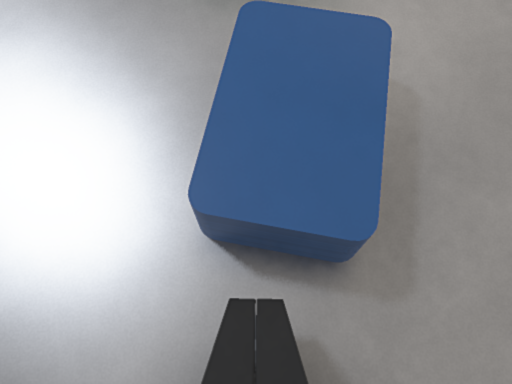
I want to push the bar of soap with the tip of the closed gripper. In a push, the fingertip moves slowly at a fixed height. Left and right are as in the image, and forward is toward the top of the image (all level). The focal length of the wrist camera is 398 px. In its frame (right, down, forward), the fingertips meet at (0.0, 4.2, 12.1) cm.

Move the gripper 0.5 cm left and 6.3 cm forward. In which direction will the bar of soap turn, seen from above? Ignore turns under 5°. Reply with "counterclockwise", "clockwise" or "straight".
clockwise

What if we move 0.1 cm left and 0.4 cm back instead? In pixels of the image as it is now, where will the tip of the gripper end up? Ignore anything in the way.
(251, 342)

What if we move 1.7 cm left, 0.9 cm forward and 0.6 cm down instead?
(202, 302)
